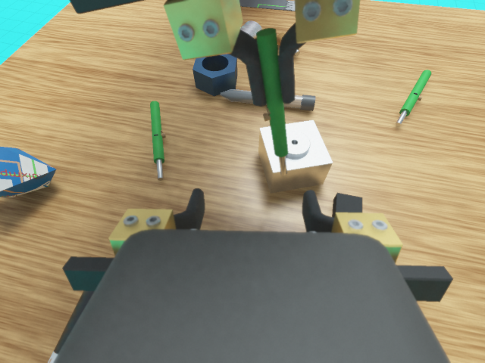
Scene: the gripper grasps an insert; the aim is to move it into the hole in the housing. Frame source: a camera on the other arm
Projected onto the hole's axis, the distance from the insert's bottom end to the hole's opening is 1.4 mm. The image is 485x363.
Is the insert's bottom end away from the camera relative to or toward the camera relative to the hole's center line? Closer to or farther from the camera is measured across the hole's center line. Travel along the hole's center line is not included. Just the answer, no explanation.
Toward
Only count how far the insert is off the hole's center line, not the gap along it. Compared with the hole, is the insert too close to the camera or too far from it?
Too close
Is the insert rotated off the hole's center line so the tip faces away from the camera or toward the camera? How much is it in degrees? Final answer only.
Toward, 7°
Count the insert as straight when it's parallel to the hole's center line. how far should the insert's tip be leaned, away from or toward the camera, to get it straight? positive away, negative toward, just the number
+7°
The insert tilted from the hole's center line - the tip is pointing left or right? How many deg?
Right, 13°
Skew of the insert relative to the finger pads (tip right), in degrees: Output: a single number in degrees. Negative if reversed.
0
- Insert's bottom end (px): [284, 172]
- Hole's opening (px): [294, 142]
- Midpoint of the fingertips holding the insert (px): [275, 97]
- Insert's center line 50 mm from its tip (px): [272, 83]
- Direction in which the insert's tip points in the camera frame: [0.20, 0.67, 0.72]
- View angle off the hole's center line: 42°
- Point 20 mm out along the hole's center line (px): [300, 116]
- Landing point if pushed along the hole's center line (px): [283, 174]
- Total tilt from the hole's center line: 15°
